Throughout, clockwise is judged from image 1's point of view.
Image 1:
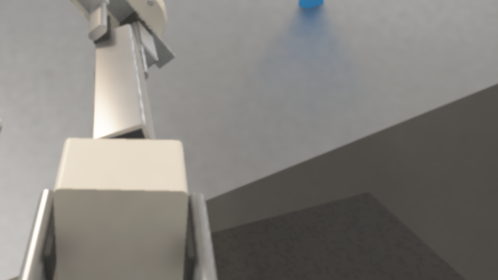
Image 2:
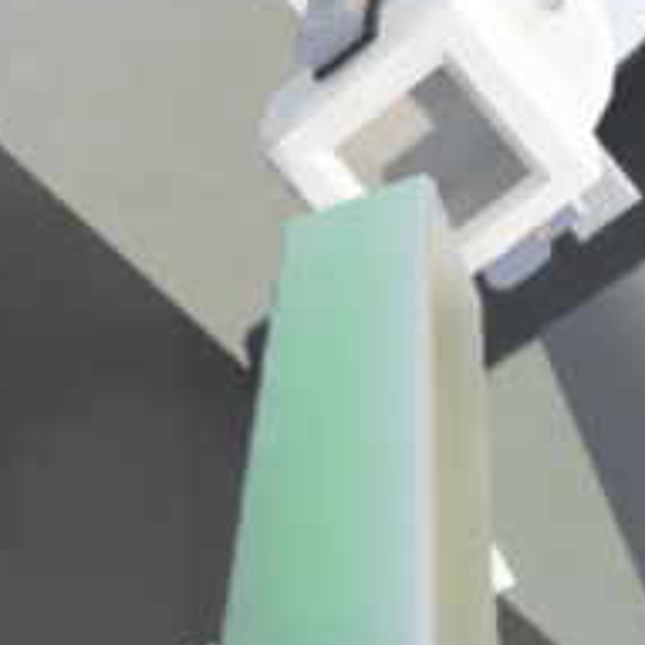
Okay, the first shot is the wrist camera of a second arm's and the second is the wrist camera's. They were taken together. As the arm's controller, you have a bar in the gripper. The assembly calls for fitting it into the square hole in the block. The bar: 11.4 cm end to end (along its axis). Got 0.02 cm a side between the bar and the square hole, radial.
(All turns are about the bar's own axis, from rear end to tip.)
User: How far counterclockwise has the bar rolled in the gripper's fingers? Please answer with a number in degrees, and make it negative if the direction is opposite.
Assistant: -21.5
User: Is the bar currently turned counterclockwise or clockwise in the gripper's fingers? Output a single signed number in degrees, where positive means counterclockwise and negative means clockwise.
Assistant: -21.5
